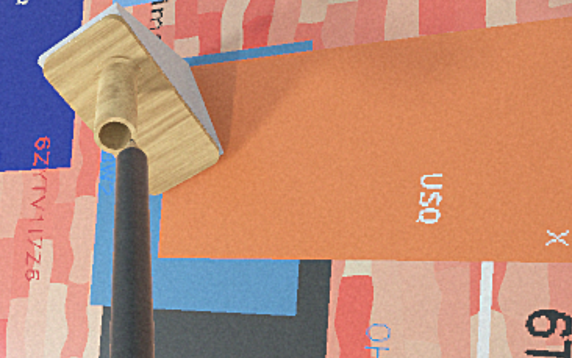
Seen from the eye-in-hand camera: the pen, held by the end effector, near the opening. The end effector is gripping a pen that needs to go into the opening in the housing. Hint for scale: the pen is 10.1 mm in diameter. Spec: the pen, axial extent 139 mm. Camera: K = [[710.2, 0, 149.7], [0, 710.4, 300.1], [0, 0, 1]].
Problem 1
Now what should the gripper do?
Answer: Tilt the pen's back end 6° to the far side, pivoting on its leading end. Move the pen 5.8 mm left and 8.2 mm to the far side. Then slide it straight in.

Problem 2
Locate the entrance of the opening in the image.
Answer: (115, 135)

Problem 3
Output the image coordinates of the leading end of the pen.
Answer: (131, 140)

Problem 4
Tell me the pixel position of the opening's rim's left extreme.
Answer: (98, 134)

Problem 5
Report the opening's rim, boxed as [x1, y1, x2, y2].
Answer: [98, 121, 131, 149]

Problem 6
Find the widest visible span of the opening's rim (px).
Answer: 33 px

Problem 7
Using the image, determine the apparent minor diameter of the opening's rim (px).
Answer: 28 px

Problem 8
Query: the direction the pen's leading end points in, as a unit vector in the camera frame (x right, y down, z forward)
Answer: [-0.02, -0.65, 0.76]

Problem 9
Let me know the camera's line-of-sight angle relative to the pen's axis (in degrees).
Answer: 28°

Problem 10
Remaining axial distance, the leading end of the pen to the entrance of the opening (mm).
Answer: 14.5 mm

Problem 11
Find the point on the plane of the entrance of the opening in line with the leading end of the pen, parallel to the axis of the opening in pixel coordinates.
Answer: (132, 116)
